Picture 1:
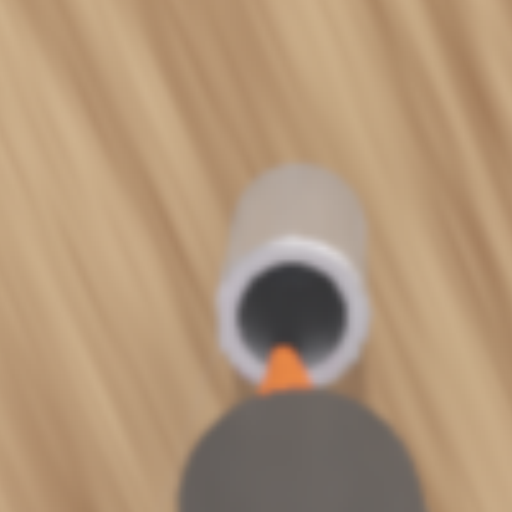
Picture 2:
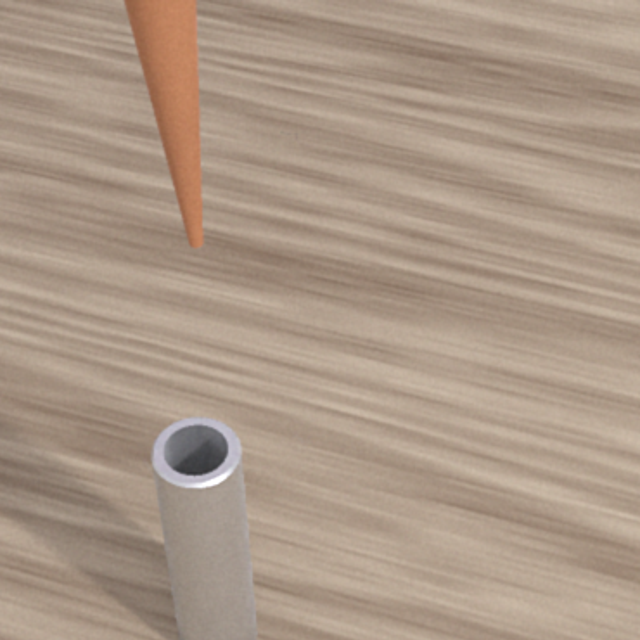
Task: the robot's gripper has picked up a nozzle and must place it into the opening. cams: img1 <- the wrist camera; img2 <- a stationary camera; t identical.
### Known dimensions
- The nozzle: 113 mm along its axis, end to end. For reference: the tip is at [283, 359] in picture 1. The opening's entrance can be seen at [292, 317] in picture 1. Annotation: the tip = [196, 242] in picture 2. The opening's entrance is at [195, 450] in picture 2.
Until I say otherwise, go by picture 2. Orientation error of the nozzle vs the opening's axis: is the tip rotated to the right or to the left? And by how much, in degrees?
2 degrees right
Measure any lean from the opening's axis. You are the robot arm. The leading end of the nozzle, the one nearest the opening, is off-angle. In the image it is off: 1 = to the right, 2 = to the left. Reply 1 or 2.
1
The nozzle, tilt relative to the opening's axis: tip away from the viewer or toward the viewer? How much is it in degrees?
1 degree away
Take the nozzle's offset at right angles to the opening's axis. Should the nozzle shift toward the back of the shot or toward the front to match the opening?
Toward the back
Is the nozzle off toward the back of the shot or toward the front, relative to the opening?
Toward the front
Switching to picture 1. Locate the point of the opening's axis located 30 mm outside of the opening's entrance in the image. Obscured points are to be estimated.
[286, 389]
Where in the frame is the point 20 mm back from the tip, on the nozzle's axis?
[289, 419]
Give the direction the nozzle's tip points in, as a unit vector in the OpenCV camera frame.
[-0.03, -0.17, 0.98]
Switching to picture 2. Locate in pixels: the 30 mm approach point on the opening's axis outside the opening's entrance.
[177, 302]
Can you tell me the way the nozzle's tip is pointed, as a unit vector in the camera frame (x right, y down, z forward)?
[0.07, 0.62, 0.78]
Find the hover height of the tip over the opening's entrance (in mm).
44
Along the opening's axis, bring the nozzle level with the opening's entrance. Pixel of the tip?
[219, 467]
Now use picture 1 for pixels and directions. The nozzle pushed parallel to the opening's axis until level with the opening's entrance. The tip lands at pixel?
[291, 259]
